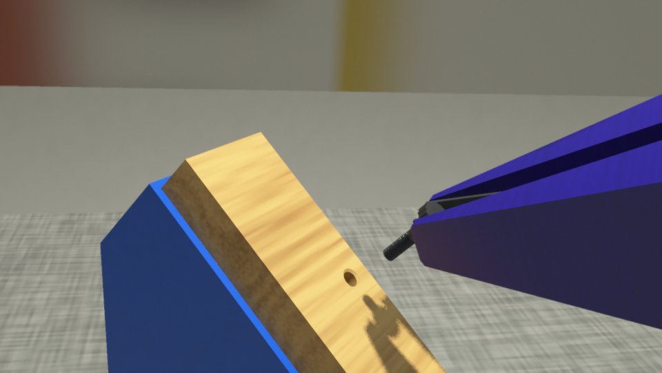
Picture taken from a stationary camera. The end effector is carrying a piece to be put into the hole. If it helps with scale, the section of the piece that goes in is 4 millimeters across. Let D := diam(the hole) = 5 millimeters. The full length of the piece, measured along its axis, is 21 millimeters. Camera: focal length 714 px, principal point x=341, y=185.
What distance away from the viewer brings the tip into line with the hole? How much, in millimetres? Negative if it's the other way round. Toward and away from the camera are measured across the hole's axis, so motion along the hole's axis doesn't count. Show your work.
Tip at x=388, y=255, hole at x=351, y=278
Gap along the axis ≈ 16.2 mm
Pushed straight in, it lands at x=352, y=282
Its miss has a component of 2.5 px toward the viewer
Scale that way ≈ 2.1 px/mm
Offset = 2.5 / 2.1 = 1.2 mm
Answer: 1.2

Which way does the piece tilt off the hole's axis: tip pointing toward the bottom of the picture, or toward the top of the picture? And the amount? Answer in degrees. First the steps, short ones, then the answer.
Tip at x=388, y=255
10 mm back along its center line: x=411, y=236
If it were straight, that would be at x=411, y=236
The difference has a component of 0.0 px toward the bottom of the picture
At about 3.67 px/mm, that's 0.0 / 3.67 = 0.0 mm
Its tail end leans asin(0.0 / 10) = 0° that way
Answer: 0°

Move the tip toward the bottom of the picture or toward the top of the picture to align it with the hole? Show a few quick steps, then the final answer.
Tip at x=388, y=255, hole at x=351, y=278
Gap along the axis ≈ 16.2 mm
Pushed straight in, it lands at x=352, y=282
Its miss has a component of 4.2 px toward the bottom of the picture
Scale that way ≈ 3.4 px/mm
Offset = 4.2 / 3.4 = 1.2 mm
Answer: up

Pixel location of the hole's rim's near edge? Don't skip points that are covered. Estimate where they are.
x=347, y=281

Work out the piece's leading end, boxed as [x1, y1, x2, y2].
[382, 249, 393, 261]

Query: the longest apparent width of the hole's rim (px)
17 px

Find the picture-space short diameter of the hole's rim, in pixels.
10 px

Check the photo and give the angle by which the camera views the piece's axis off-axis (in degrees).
55°
